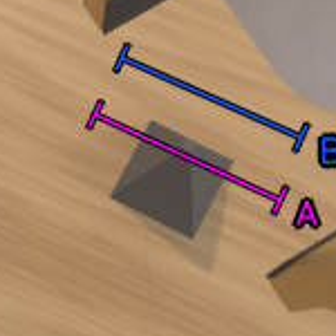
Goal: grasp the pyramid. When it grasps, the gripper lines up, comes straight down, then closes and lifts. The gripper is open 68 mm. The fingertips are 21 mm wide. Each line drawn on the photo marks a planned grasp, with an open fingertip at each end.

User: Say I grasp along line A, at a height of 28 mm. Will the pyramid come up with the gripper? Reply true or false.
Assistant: true
